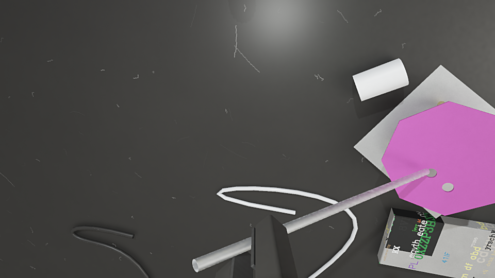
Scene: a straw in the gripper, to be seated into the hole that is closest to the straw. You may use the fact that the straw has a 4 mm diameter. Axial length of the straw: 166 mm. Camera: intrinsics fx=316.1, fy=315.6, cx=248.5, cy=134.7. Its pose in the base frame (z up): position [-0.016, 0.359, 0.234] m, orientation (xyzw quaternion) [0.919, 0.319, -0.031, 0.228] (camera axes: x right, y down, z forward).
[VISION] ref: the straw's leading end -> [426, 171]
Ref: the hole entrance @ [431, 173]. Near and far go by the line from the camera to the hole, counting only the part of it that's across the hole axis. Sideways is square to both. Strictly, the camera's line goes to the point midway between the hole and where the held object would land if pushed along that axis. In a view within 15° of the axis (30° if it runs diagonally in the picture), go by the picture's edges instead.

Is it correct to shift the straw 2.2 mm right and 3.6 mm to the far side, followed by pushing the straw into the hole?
Not yet. Tilt the straw's rear end 25° right and 20° to the far side, pivoting on its leading end. Then make that move, and slide it straight in.
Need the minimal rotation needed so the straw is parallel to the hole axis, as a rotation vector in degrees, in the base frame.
[-15, 28, -3]
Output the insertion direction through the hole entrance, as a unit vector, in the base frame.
[0.19, 0.00, -0.98]
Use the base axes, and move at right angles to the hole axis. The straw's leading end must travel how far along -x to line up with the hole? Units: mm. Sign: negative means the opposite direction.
-4.1
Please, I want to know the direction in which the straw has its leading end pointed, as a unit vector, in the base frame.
[0.61, 0.26, -0.75]
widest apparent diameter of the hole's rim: 12 px
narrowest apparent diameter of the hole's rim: 9 px
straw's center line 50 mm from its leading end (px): [385, 188]
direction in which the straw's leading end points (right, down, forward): [0.78, -0.11, 0.61]
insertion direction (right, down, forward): [0.35, -0.28, 0.89]
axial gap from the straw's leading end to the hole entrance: 3.7 mm
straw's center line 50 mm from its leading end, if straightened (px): [441, 209]
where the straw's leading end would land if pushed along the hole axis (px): [425, 169]
